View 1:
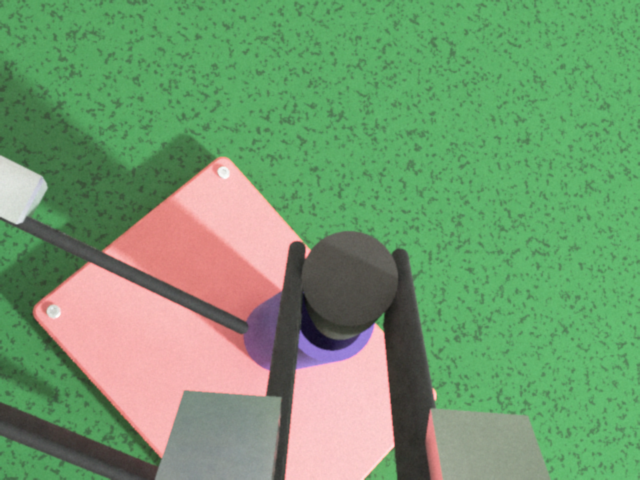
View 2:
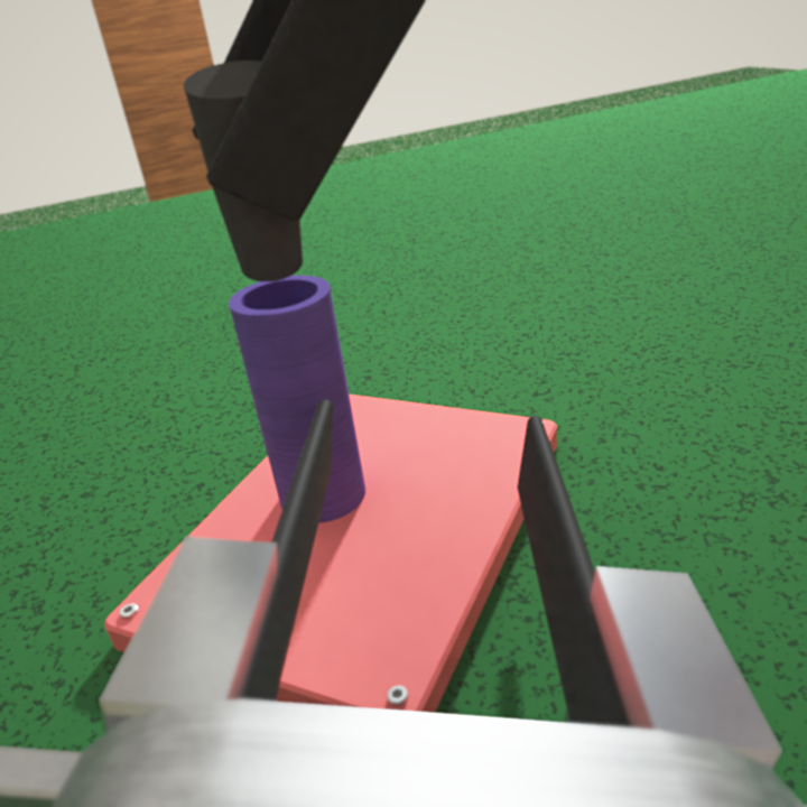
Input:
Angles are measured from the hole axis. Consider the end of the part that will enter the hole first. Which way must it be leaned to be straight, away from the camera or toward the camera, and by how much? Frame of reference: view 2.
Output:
Toward the camera, 15°
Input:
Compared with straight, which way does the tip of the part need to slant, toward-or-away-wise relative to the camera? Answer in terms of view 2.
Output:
Toward the camera
